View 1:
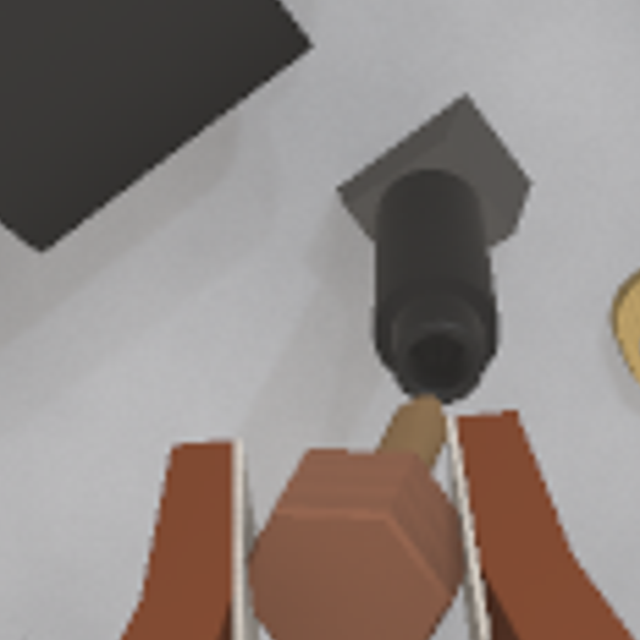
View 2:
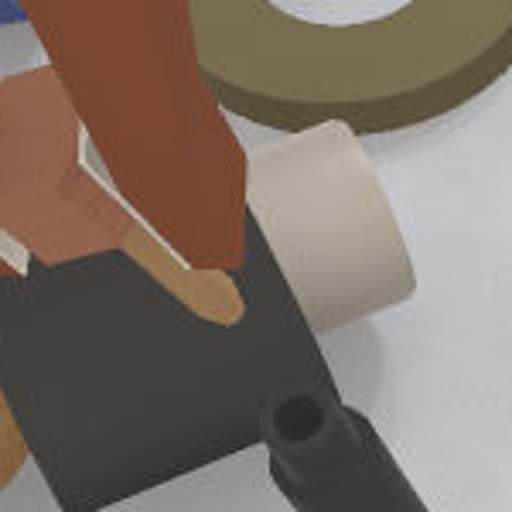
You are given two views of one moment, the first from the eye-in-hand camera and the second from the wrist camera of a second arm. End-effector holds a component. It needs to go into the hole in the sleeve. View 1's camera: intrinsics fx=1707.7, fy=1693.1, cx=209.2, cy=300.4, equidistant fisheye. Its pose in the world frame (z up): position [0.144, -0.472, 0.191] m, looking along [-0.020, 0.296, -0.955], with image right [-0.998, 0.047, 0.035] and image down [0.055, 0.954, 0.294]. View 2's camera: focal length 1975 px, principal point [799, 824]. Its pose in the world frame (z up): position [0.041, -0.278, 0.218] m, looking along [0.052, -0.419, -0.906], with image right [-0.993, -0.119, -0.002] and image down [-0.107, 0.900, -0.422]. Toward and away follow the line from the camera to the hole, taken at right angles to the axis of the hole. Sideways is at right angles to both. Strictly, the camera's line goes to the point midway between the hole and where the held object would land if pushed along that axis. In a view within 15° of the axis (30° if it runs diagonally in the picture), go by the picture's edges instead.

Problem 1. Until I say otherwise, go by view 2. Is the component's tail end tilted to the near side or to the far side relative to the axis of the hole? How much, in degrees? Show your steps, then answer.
Tip at [232, 312]
30 mm back along its center line: [42, 143]
If it were straight, that would be at [103, 132]
The difference has a component of 30.8 px to the far side
At about 7.68 px/mm, that's 30.8 / 7.68 = 4.0 mm
Its tail end leans asin(4.0 / 30) = 8° that way, so its tip points to the near side
=> 8° to the far side
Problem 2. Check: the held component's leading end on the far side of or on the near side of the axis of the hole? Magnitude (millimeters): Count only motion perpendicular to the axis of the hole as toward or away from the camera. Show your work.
View 2: tip at [232, 312], hole at [296, 416]
View 1: tip at [427, 410], hole at [438, 365]
Let g be the gap along the axis, d the offset away from view 2's camera, and s the offset to the right in view 2
s ≈ 0.9 mm
In view 2 it looks 12.9 mm out along the axis: 0.63 g + 0.78 d = 12.9
In view 1 it looks 4.2 mm out along the axis: 0.42 g - 0.71 d - 0.56 s = 4.2
Solving: g = 16.6 mm, d = 3.2 mm
=> 3.2 mm to the far side
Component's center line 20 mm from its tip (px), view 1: [377, 518]
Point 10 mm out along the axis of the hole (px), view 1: [441, 408]
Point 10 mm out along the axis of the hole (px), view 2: [262, 369]
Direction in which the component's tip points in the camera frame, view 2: [0.37, 0.33, 0.87]
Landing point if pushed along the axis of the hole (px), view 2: [290, 394]
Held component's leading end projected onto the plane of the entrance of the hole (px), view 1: [424, 339]
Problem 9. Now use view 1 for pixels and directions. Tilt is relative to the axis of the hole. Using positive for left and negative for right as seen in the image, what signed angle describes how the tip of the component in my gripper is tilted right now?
-13°
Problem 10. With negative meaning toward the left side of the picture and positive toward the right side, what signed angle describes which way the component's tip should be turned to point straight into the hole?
-13°
